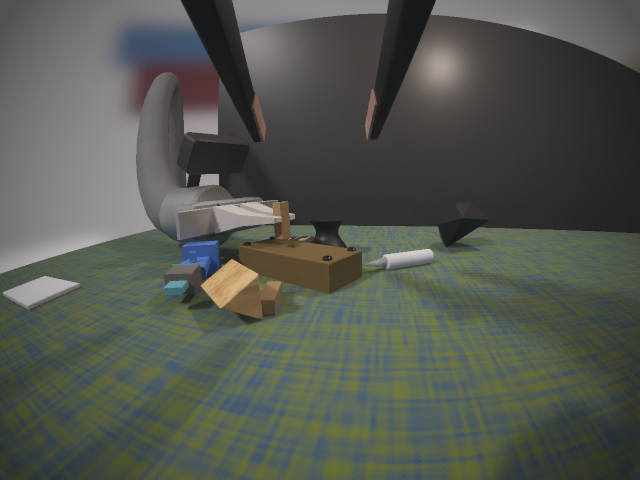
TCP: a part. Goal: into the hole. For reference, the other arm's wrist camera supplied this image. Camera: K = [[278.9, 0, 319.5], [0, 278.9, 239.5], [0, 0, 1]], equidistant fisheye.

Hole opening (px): (293, 245)
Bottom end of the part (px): (283, 238)
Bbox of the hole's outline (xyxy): [285, 244, 302, 247]
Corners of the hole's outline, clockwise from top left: (285, 246), (293, 244), (302, 245), (294, 247)
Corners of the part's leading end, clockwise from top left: (276, 239), (283, 237), (290, 238), (282, 239)
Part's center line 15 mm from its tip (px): (281, 220)
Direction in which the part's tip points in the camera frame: [0.07, 0.98, 0.17]
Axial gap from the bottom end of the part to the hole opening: 4.7 mm
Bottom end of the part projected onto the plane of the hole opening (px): (283, 244)
